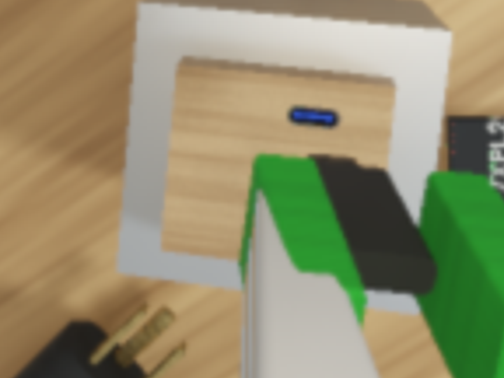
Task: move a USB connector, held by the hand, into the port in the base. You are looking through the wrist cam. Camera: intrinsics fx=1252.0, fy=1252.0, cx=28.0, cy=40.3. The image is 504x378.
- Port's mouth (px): [313, 117]
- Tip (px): [331, 161]
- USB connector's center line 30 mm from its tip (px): [366, 244]
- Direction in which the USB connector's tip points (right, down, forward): [0.07, -0.28, 0.96]
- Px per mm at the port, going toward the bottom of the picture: 5.5
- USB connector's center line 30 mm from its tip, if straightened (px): [333, 208]
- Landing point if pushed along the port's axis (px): [330, 132]
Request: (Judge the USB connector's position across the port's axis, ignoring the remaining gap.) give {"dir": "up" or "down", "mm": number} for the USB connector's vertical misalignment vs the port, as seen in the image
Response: {"dir": "down", "mm": 2.6}
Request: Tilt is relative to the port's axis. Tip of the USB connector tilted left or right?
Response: Left
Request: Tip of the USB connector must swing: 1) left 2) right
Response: 2
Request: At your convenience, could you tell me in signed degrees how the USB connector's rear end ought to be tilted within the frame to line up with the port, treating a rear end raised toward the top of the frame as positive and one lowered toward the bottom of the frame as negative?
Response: +10°
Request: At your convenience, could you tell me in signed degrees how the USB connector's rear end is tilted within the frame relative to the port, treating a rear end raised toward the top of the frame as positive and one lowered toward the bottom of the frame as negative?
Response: -10°
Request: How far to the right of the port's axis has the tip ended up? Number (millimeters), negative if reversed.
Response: 3.0
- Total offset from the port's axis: 3.9 mm
